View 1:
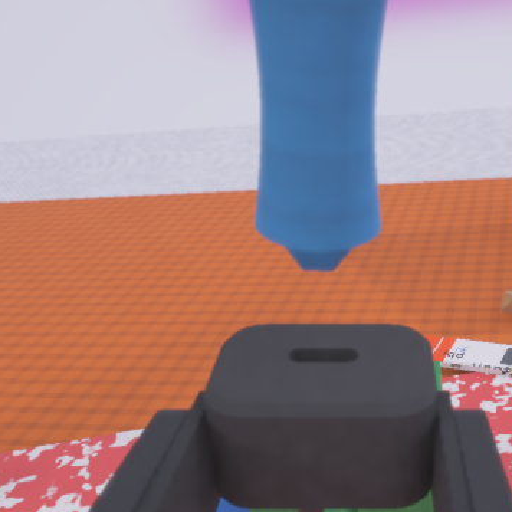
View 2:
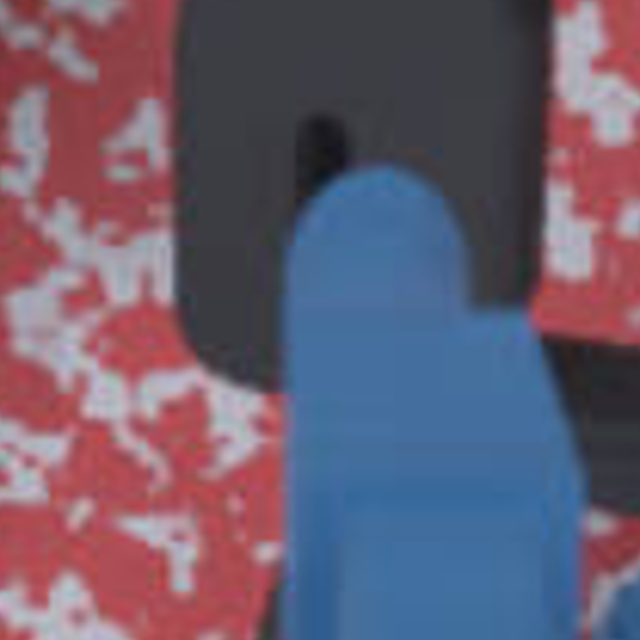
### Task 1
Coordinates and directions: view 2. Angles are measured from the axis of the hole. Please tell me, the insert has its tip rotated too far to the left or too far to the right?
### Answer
Too far to the left.
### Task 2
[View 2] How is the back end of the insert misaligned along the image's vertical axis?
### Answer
Tilted up
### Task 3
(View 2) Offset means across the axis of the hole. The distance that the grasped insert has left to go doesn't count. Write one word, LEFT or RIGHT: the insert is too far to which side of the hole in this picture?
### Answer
RIGHT
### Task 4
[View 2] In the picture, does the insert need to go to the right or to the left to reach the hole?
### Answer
It needs to go to the left.
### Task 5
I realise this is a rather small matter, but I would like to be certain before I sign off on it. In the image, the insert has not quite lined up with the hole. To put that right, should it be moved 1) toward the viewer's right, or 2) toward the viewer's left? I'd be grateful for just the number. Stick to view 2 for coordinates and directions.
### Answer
2
